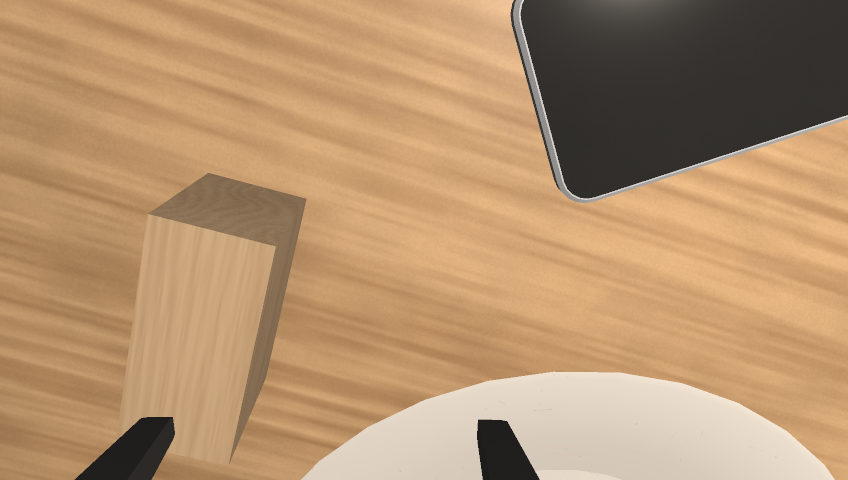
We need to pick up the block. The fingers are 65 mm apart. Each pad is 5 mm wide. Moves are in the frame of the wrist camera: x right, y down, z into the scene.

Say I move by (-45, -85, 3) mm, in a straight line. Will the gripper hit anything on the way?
No.
